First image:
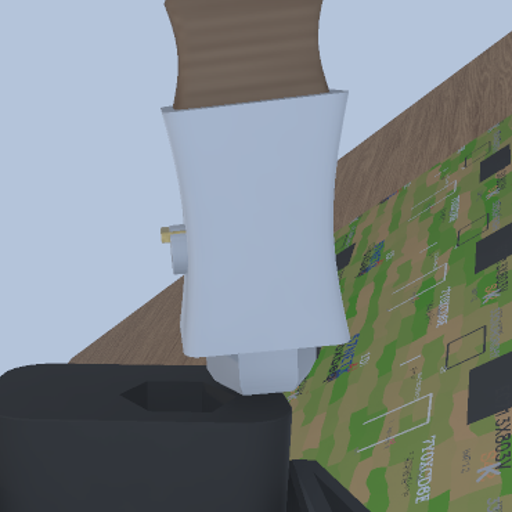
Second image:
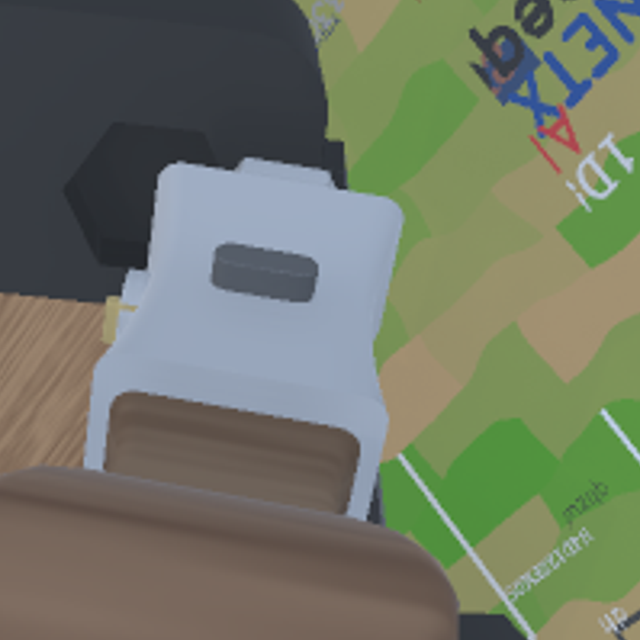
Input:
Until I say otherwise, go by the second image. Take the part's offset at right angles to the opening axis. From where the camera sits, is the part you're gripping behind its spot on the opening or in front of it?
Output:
Behind

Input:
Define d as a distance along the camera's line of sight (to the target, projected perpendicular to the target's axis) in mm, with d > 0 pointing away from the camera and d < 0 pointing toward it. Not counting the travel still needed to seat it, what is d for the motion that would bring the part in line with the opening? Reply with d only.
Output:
-0.9

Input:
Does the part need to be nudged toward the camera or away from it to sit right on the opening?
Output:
Toward it

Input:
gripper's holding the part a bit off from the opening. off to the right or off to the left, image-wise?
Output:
to the right

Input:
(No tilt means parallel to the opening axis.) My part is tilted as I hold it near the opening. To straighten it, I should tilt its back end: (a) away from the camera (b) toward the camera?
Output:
b

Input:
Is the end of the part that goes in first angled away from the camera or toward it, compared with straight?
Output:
toward

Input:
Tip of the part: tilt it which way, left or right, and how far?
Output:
7.6° to the left

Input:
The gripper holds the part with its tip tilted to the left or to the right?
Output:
The tip is tilted to the right.

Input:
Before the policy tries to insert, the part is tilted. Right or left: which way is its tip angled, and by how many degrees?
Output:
Right, 7.6 degrees
